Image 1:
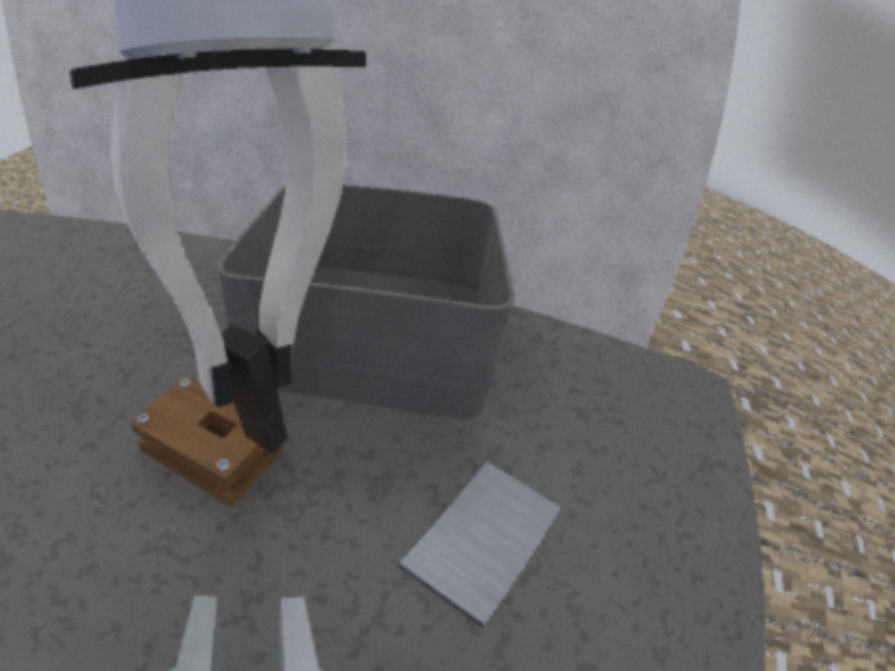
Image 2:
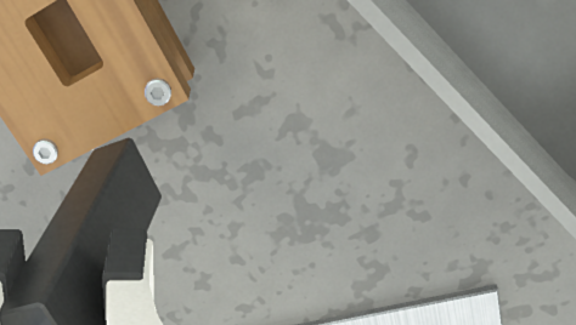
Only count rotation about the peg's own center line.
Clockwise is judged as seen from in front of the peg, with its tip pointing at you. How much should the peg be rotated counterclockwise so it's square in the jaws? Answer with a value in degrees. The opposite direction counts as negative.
+24.6

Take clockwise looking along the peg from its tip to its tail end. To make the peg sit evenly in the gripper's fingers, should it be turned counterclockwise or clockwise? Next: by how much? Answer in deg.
24.6° counterclockwise

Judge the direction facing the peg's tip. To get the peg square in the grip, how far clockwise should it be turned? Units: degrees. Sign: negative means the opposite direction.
-24.6

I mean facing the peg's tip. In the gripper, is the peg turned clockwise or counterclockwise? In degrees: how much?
24.6° clockwise

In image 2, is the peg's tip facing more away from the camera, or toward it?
Away
